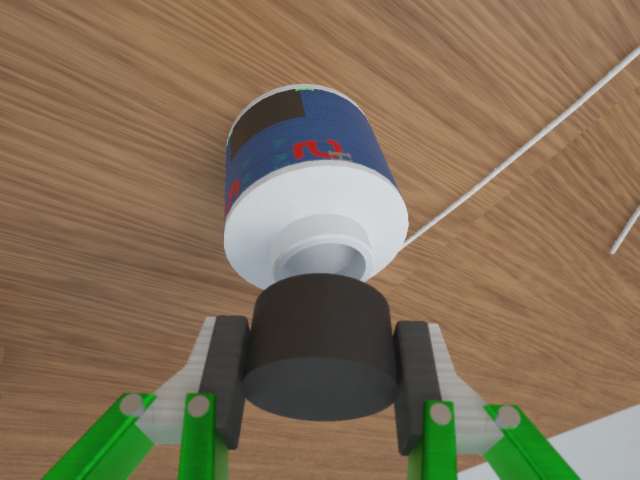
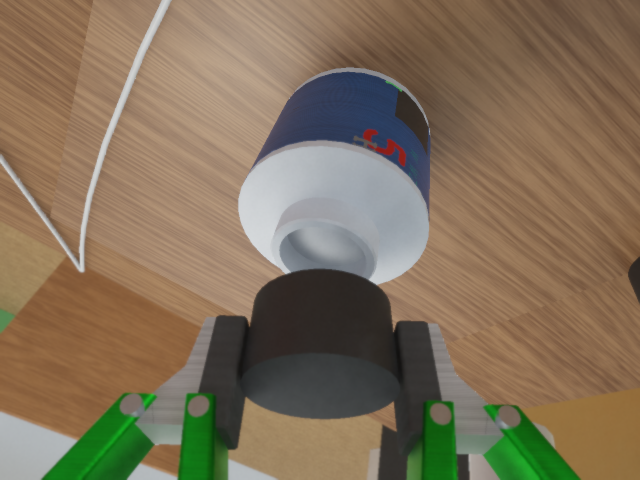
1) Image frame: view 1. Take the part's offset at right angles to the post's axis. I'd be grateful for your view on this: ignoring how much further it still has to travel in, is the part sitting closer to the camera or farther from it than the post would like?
closer
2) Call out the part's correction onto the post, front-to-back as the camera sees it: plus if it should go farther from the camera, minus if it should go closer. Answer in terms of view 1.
+2.8 mm
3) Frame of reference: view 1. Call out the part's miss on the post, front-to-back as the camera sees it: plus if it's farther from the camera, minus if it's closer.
-2.8 mm
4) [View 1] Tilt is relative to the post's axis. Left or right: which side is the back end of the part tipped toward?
Left
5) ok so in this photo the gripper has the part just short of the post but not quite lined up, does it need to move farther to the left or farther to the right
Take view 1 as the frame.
farther to the right
